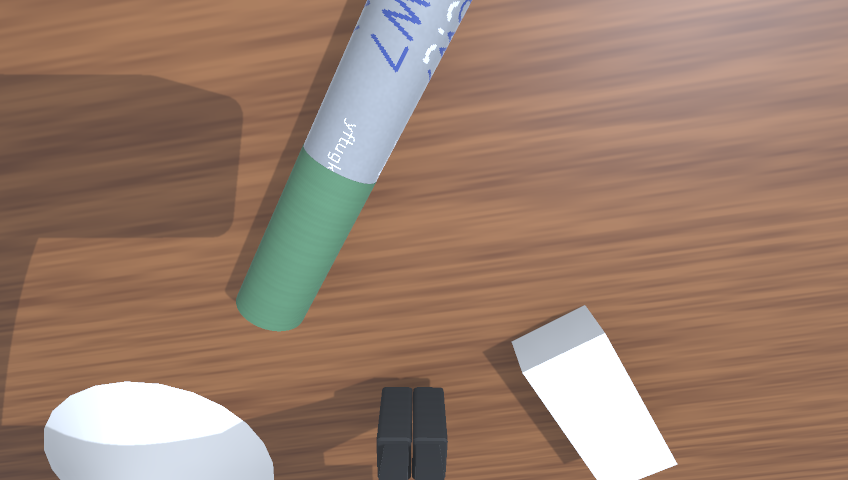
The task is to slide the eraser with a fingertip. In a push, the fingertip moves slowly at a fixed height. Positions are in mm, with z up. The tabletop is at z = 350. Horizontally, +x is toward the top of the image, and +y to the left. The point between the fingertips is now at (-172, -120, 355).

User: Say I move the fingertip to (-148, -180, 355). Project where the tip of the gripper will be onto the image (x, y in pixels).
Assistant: (641, 335)

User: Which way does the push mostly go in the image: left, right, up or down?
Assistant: right

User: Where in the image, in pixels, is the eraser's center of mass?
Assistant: (595, 404)

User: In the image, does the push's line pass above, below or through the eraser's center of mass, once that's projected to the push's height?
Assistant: Above it

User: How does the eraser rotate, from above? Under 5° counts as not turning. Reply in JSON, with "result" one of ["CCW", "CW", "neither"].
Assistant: {"result": "CW"}

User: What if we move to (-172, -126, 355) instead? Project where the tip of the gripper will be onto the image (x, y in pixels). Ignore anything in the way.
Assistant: (433, 405)
